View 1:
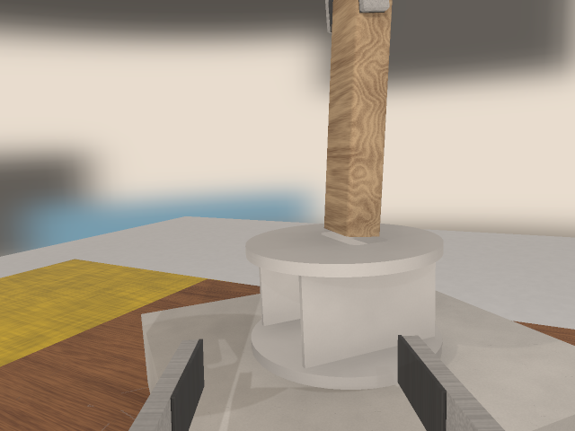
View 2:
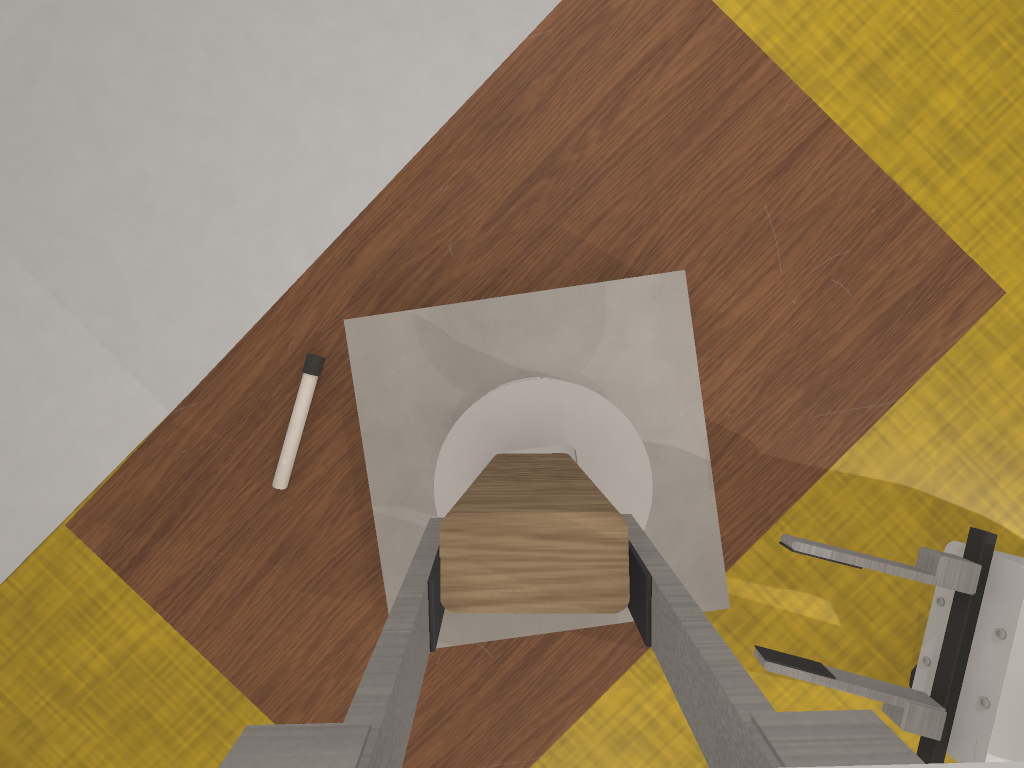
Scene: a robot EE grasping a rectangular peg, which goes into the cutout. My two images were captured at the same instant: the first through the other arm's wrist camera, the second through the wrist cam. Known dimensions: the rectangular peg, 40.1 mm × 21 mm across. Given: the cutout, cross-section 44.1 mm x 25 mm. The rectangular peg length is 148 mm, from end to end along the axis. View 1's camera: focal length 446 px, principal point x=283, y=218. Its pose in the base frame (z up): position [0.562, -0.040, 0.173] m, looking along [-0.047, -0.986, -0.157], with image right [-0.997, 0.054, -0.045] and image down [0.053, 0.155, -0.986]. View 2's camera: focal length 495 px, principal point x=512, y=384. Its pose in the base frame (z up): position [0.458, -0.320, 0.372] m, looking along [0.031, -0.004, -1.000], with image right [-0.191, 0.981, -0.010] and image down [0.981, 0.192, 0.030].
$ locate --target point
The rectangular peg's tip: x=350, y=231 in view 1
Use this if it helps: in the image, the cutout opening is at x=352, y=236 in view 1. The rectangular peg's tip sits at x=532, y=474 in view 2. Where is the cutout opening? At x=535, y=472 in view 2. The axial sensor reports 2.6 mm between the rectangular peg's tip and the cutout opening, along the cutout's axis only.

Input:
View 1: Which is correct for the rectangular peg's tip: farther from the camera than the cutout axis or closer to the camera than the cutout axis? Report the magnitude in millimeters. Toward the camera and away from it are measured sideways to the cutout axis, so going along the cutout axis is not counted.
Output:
Farther, 1 mm
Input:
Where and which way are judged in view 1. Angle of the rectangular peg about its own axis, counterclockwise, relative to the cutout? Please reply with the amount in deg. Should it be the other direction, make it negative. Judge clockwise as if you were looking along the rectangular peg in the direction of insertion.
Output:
-7.3
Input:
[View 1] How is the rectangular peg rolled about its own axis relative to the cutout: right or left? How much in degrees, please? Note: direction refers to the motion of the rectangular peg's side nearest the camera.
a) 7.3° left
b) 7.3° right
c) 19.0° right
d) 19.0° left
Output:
a
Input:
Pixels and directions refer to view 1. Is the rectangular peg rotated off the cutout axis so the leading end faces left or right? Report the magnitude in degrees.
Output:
Left, 3.8°
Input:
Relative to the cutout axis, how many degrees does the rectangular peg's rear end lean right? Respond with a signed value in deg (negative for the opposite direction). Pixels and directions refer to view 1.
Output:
3.8
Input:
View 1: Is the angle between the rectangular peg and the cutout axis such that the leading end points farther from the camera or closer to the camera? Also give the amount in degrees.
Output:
Closer, 3.4°
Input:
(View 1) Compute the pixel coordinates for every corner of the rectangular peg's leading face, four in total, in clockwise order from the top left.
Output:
x=322, y=227, x=352, y=227, x=381, y=236, x=347, y=237
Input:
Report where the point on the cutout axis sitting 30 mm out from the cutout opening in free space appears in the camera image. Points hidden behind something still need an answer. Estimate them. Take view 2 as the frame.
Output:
x=538, y=485
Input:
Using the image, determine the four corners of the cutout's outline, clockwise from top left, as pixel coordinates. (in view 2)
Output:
x=489, y=454, x=574, y=442, x=581, y=490, x=496, y=501
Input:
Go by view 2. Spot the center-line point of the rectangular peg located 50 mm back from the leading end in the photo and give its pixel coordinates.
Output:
x=532, y=489
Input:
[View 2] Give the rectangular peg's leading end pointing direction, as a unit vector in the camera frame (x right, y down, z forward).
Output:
[0.04, 0.05, 1.00]
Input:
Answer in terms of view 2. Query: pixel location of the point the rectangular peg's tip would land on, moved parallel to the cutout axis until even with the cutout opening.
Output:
x=532, y=473
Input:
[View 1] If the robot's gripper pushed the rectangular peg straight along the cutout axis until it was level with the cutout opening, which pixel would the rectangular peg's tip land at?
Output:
x=350, y=236
